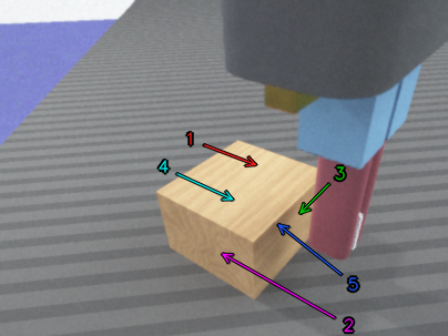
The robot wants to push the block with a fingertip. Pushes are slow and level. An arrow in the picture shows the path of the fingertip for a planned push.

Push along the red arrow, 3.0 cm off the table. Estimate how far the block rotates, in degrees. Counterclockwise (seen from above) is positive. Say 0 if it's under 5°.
-23
